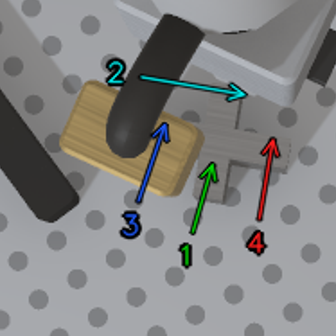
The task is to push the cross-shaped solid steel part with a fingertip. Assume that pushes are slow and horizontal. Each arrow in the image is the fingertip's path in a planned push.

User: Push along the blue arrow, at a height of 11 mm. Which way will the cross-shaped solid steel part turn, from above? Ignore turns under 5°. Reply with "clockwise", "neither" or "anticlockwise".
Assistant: clockwise
